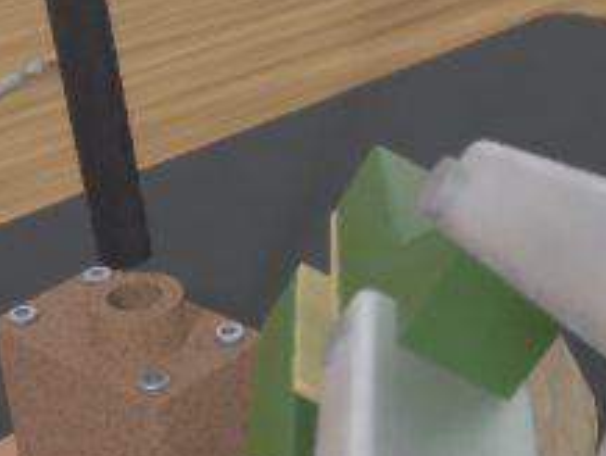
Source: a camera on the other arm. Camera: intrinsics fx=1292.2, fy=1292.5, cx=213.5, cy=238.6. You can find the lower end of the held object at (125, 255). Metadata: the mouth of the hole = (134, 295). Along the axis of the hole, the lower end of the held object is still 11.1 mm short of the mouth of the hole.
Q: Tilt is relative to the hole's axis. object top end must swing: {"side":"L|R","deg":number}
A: {"side":"R","deg":3}
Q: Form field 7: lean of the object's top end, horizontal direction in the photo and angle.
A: Left, 3°
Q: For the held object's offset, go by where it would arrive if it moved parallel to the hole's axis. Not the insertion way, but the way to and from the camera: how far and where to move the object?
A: 4 mm farther from the camera
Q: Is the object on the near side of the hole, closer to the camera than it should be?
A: Yes
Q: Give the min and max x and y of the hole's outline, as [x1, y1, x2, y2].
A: [106, 281, 162, 310]
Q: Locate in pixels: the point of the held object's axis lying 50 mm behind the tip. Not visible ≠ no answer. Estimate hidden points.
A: (76, 4)
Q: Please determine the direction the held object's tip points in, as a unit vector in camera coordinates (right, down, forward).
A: [0.14, 0.87, 0.48]
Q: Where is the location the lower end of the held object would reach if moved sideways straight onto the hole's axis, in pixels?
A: (128, 245)
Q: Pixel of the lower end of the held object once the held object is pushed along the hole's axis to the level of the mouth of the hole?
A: (132, 305)
